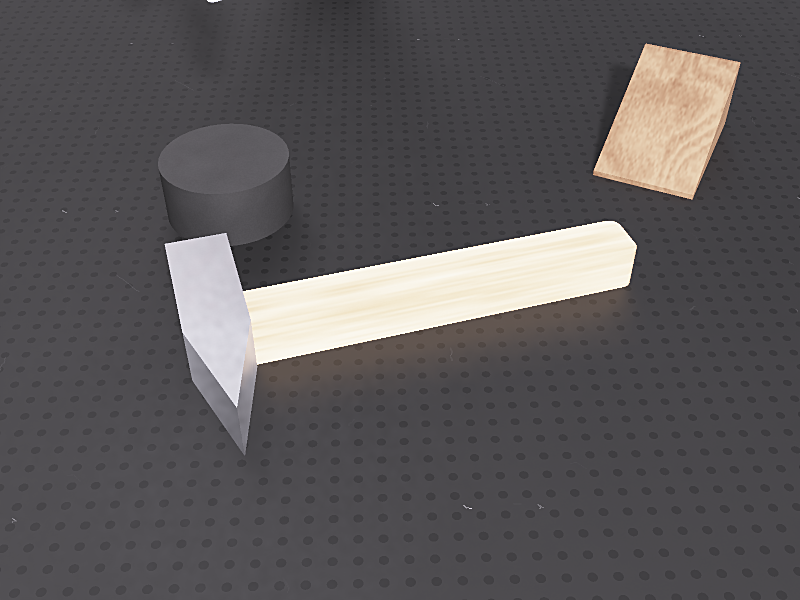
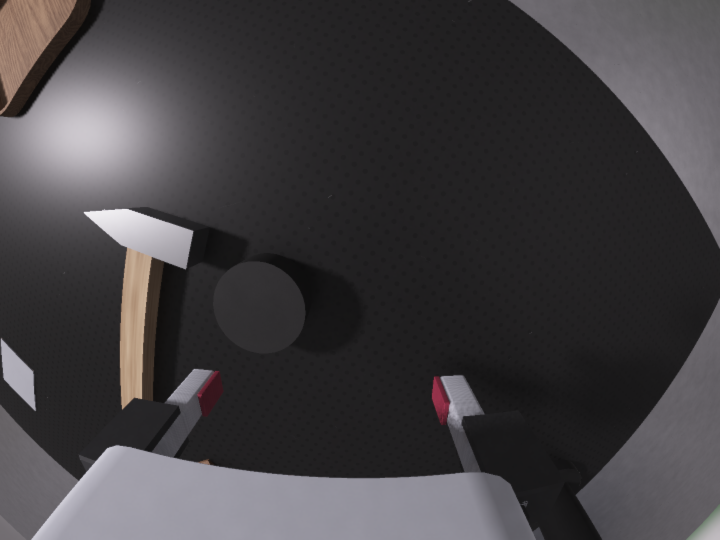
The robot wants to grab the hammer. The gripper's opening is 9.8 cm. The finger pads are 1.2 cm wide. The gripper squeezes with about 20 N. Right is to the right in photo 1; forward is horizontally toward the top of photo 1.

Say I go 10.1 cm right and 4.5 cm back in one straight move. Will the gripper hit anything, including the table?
No
